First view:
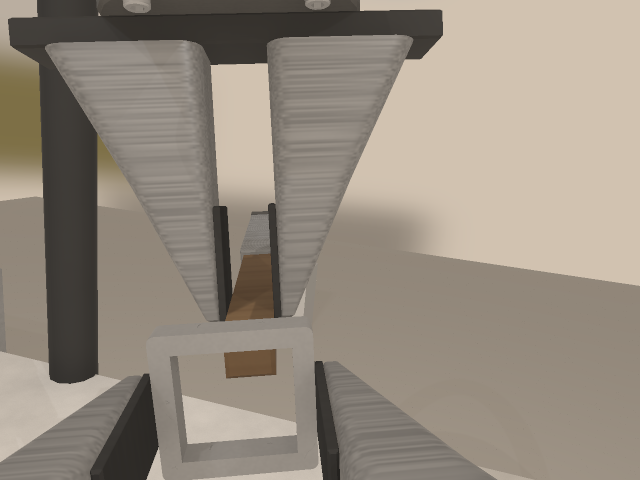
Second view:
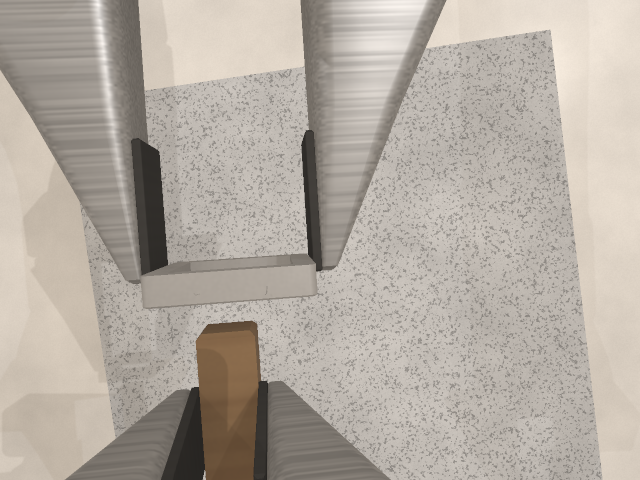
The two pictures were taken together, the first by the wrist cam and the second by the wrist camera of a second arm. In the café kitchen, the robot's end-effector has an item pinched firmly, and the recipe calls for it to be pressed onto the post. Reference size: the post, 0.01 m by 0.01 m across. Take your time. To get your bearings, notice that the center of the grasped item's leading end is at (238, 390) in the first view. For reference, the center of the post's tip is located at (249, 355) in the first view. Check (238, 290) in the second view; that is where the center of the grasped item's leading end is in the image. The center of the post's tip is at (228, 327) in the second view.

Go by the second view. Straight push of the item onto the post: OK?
Yes. It's lined up and straight, so slide it straight on.
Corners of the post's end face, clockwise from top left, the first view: (226, 337), (269, 334), (271, 373), (229, 376)
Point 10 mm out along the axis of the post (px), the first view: (245, 381)
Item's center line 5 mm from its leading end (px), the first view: (236, 405)
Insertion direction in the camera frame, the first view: [-0.08, -0.22, 0.97]
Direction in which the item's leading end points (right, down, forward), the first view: [-0.08, -0.22, 0.97]
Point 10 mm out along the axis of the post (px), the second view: (224, 272)
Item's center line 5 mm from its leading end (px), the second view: (236, 264)
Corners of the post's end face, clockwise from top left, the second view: (208, 324), (252, 320), (249, 330), (201, 334)
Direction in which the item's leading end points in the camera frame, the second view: [0.06, 1.00, 0.04]
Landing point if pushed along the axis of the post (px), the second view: (240, 321)
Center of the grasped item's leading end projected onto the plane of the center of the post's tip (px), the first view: (241, 374)
